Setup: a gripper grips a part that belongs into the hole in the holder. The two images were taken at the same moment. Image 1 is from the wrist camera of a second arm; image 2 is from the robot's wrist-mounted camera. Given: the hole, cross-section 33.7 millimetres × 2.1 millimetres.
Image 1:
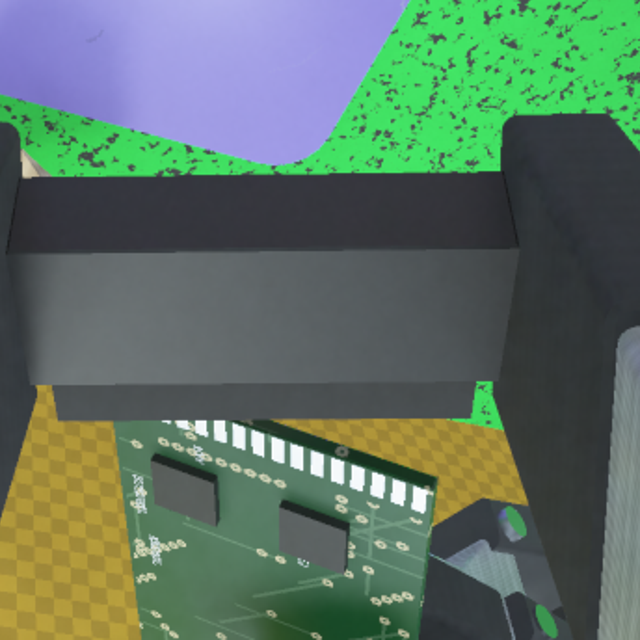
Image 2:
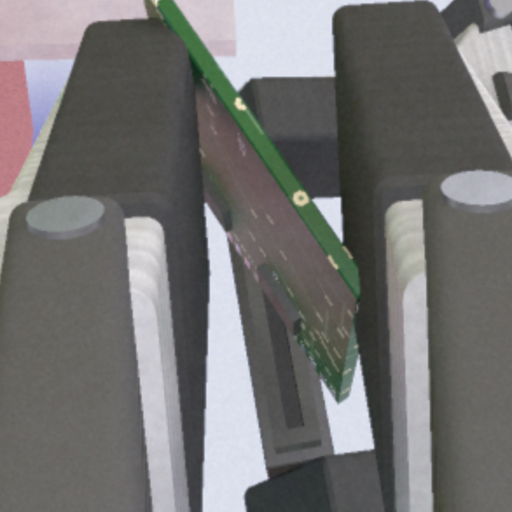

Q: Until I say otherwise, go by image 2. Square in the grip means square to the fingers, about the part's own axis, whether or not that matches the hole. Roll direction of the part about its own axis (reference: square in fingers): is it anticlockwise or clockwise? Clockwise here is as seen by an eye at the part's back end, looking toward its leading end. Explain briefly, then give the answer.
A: Across its leading end, its midline runs from (259, 285) to (270, 278)
Square in the fingers, that would run from (258, 282) to (271, 281)
So it's rolled about 30° anticlockwise
So: Anticlockwise
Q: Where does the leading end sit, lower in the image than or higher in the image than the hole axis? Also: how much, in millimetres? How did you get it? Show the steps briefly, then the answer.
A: Leading end at (265, 281), hole at (270, 288)
Gap along the axis ≈ 5.5 mm
Pushed straight in, it lands at (266, 292)
Its miss has a component of 3.2 px toward the bottom of the picture
Scale that way ≈ 8.02 px/mm
Offset = 3.2 / 8.02 = 0.4 mm
So: 0.4 mm lower
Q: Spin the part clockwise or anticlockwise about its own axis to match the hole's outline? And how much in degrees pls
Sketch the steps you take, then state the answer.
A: Across its leading end, its midline runs from (259, 285) to (270, 278)
Matched to the hole, that would run from (258, 282) to (271, 280)
So it's rolled about 23° anticlockwise
So: 23 deg clockwise
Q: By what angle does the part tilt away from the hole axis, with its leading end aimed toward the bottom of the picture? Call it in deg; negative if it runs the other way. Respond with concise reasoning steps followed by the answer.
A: Leading end at (265, 281)
50 mm back along its center line: (251, 147)
If it were straight, that would be at (251, 147)
The difference has a component of 0.0 px toward the top of the picture
At about 11.03 px/mm, that's 0.0 / 11.03 = 0.0 mm
Its back end leans asin(0.0 / 50) = 0° that way
So: 0
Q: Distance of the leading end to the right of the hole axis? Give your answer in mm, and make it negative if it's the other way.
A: -0.5
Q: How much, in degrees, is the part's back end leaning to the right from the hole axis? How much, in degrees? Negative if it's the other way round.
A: 0
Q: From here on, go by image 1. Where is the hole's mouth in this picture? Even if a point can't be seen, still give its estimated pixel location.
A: (263, 394)
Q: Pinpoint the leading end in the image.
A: (267, 425)
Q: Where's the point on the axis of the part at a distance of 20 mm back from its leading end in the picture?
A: (268, 541)
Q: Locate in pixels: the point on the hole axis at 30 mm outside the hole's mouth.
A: (265, 569)
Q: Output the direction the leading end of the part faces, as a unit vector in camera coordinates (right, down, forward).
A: [-0.03, -0.76, -0.65]
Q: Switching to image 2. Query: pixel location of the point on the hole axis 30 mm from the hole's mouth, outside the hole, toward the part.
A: (264, 223)
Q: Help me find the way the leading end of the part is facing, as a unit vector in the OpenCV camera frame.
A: [0.05, 0.43, 0.90]
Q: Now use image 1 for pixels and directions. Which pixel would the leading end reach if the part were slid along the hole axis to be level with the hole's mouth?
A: (266, 388)
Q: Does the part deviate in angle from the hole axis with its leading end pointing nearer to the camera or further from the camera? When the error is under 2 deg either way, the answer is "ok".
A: ok
